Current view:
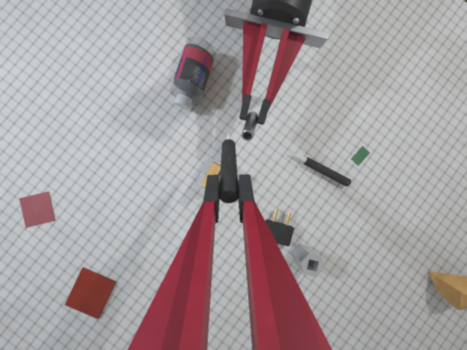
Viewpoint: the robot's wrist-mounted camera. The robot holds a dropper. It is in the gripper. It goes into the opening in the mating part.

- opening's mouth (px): (247, 135)
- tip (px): (228, 133)
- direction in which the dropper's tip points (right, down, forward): [-0.02, -0.57, 0.82]
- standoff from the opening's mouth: 1.9 mm
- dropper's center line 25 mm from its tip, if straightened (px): (222, 148)
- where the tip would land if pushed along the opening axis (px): (229, 132)
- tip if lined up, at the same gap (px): (247, 136)

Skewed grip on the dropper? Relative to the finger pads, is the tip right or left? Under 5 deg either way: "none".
none

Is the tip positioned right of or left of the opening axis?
left

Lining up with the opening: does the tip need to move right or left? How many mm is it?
right, 18.6 mm

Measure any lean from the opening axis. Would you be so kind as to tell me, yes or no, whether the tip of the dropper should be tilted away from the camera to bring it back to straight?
No

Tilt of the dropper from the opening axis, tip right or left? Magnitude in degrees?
left, 9.7 deg

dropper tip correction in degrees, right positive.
9.7
